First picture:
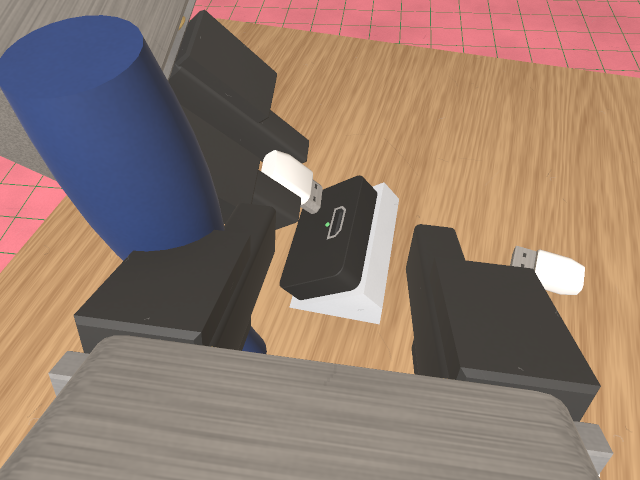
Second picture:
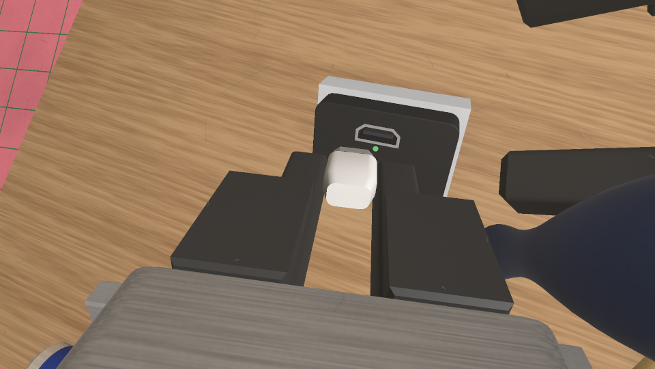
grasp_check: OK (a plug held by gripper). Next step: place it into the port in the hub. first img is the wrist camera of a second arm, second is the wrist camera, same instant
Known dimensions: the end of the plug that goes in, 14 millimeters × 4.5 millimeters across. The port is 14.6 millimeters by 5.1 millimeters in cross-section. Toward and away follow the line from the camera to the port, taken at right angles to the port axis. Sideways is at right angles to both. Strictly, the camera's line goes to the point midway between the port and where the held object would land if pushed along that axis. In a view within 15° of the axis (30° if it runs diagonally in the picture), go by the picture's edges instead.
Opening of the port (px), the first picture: [337, 221]
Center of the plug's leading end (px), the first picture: [318, 198]
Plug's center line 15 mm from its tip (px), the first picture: [293, 182]
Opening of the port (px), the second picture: [377, 135]
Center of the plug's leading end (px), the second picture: [353, 153]
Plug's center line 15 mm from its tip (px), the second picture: [350, 174]
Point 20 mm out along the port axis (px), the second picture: [366, 158]
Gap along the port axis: 10.2 mm
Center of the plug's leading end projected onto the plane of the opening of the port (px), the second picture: [359, 142]
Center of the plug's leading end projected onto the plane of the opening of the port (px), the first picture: [332, 212]
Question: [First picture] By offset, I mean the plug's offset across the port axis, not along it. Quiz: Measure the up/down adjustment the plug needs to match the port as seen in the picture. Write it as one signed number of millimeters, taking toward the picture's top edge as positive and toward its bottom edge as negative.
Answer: -1.6 mm
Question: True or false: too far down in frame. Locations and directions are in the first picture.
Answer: False
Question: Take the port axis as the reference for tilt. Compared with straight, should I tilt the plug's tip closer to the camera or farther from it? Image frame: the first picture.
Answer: Closer to the camera.
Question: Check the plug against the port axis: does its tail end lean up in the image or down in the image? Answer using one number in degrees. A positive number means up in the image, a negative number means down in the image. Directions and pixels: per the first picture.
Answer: -7
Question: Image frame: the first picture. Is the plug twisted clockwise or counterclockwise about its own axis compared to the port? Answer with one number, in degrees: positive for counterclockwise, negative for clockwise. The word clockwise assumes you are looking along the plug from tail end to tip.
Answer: 0
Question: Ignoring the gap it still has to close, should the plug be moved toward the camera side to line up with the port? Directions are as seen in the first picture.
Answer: Yes
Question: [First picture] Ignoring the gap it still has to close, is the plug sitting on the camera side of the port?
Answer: No
